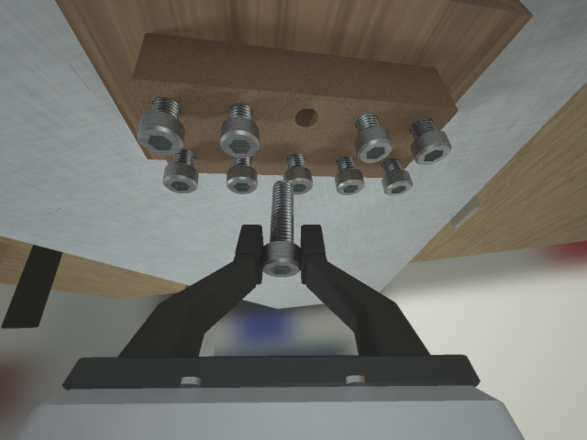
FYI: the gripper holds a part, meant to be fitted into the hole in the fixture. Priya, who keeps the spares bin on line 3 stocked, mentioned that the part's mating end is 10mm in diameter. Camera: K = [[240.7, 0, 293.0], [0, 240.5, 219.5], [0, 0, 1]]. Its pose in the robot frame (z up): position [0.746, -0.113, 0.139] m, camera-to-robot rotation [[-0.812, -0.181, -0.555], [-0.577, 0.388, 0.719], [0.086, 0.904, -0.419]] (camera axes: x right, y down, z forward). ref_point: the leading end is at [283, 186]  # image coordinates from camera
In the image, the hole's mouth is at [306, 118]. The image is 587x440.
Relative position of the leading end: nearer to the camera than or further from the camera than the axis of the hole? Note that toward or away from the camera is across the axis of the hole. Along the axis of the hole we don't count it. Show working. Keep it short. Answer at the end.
Leading end at [283, 186], hole at [306, 118]
Gap along the axis ≈ 23.7 mm
Pushed straight in, it lands at [280, 148]
Its miss has a component of 26.6 px further from the camera
Scale that way ≈ 1.52 px/mm
Offset = 26.6 / 1.52 = 17.5 mm
Answer: Further

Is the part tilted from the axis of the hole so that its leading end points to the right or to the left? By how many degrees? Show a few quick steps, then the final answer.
Leading end at [283, 186]
30 mm back along its center line: [281, 240]
If it were straight, that would be at [287, 246]
The difference has a component of 4.4 px to the left
At about 2.4 px/mm, that's 4.4 / 2.4 = 1.8 mm
Its tail end leans asin(1.8 / 30) = 3° that way, so its leading end points to the right
Answer: Right, 3°

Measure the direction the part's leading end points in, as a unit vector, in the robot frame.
[-0.18, 0.12, -0.98]

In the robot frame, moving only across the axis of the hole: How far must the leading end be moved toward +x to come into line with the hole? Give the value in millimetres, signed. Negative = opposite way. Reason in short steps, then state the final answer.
Move to the right ≈ 14.4 mm, along [-0.77, -0.64, 0.00]
Move further from the camera ≈ -17.5 mm, along [-0.64, 0.77, 0.00]
x: 14.4 × -0.77 + -17.5 × -0.64 = 0.1 mm
Answer: 0.1

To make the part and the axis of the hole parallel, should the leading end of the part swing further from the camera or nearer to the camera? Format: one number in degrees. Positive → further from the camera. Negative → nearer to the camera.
-12

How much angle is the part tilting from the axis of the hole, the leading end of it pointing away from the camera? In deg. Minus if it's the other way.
12

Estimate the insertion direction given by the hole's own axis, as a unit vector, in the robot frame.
[0.00, 0.00, -1.00]

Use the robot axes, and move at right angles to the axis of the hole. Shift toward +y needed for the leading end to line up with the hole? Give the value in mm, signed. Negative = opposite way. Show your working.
Move to the right ≈ 14.4 mm, along [-0.77, -0.64, 0.00]
Move further from the camera ≈ -17.5 mm, along [-0.64, 0.77, 0.00]
y: 14.4 × -0.64 + -17.5 × 0.77 = -22.7 mm
Answer: -22.7

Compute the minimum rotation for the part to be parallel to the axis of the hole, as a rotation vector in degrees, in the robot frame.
[-7, -10, 0]

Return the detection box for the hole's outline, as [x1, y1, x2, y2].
[295, 108, 317, 127]

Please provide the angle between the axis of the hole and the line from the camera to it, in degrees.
43°

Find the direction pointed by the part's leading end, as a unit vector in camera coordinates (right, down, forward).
[-0.01, -0.81, 0.59]

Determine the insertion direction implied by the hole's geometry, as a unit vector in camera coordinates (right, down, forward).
[-0.09, -0.90, 0.42]

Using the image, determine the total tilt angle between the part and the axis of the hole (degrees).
12°
